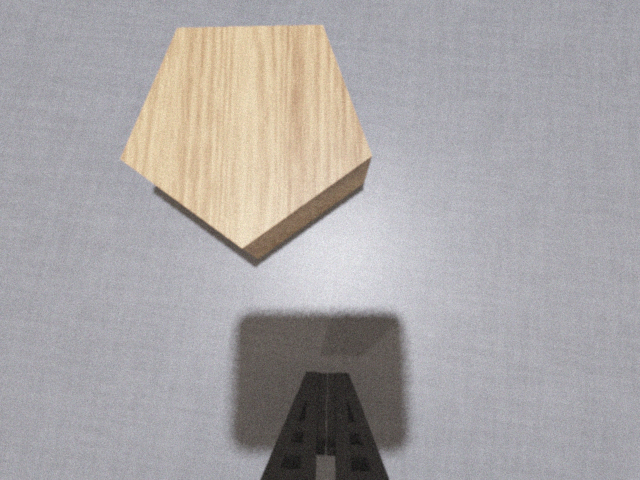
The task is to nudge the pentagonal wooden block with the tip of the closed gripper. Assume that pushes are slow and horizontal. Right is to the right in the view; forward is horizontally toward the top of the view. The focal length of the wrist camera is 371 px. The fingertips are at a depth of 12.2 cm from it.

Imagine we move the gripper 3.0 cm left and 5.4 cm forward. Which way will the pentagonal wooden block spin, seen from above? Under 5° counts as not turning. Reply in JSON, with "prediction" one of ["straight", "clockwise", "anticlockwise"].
{"prediction": "clockwise"}
